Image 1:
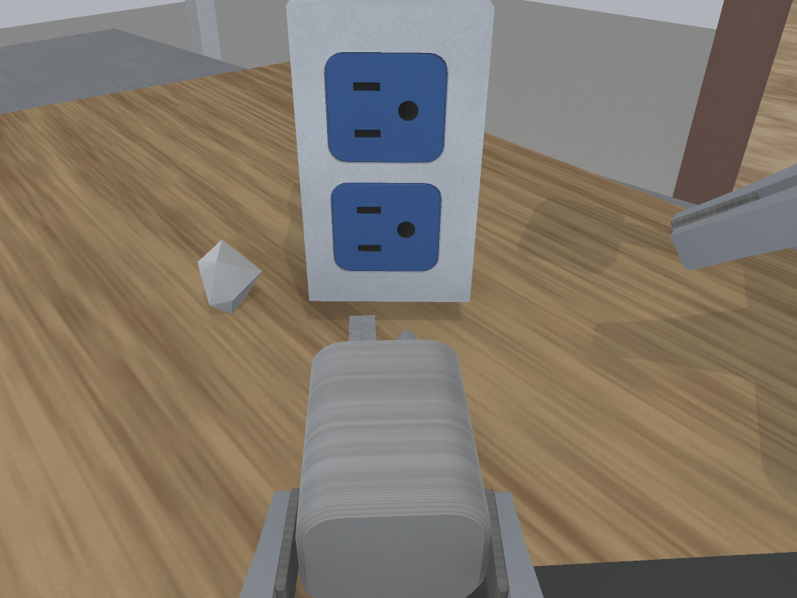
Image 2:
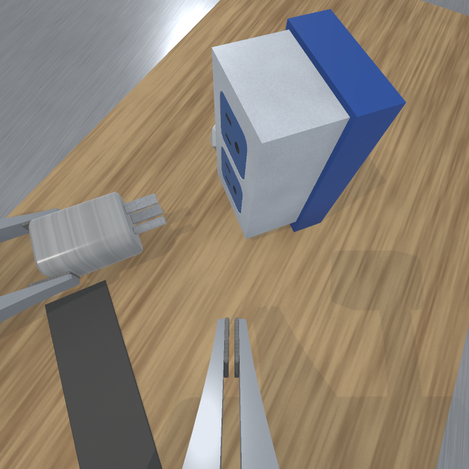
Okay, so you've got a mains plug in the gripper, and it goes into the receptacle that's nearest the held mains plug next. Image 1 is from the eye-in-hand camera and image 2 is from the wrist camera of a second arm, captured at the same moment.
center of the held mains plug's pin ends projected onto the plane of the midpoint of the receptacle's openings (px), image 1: [385, 253]
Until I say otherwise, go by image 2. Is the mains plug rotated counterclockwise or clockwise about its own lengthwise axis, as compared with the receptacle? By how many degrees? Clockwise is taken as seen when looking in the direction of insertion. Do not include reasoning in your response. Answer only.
0°
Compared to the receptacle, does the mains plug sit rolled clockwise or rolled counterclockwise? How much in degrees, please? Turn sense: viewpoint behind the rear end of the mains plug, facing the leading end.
0°
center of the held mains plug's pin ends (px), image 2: [162, 211]
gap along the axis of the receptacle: 42.1 mm
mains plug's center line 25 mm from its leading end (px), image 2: [118, 226]
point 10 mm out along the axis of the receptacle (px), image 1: [385, 246]
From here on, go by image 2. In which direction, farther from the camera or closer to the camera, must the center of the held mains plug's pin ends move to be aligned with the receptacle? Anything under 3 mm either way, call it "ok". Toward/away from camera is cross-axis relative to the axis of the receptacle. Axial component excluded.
closer
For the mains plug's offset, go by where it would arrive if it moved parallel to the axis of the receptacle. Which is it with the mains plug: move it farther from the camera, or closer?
Move it closer to the camera, 7.3 mm.
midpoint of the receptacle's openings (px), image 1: [386, 229]
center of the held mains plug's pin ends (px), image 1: [383, 337]
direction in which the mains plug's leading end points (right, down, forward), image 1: [-0.05, -0.55, 0.83]
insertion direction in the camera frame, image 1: [0.00, -0.56, 0.83]
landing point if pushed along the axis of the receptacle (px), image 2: [230, 189]
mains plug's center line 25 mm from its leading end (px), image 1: [386, 405]
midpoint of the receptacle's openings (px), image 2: [231, 181]
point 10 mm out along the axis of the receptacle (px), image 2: [214, 186]
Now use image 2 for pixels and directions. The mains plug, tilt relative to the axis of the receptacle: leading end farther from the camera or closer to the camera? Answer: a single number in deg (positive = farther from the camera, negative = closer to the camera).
1
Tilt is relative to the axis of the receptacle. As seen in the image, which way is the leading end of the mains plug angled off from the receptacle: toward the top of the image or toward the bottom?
top
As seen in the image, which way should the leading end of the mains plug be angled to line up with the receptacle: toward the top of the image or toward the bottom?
bottom
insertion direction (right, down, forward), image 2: [0.93, -0.32, 0.16]
